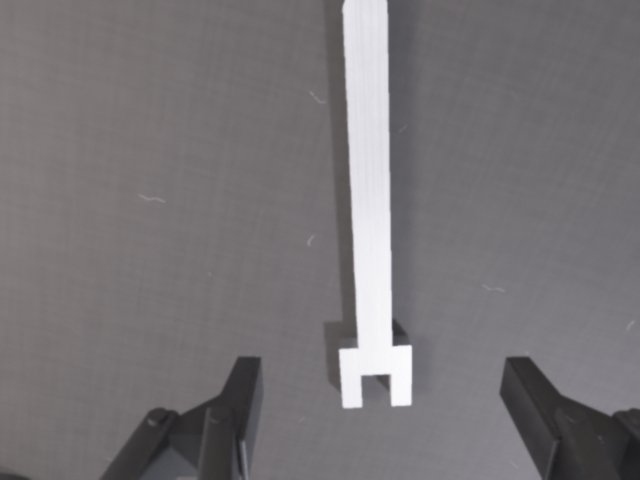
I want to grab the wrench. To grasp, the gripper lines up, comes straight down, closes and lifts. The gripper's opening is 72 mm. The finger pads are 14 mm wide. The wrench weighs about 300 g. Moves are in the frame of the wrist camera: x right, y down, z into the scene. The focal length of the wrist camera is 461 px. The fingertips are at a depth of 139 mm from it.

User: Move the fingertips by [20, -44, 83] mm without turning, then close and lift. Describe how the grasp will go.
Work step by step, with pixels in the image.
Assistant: Open fingertips: [324, 234] and [474, 234]
Their height above the table: 3 mm
Way in: clear.
The fingers overlap it by 7 mm from their tips.
Width at the pads: 16 mm
Once gripped, the pads press on it head-on.
Weight: about 300 g
Center of mass: [371, 251], 8 mm horizontally from the middle of where it's gripped
The pads can hold that.
Answer: It's held firmly, and lifts cleanly.

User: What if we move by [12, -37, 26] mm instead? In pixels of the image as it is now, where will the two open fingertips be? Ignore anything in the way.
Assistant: [305, 250] and [506, 250]

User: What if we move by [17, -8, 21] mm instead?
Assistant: [318, 333] and [526, 333]
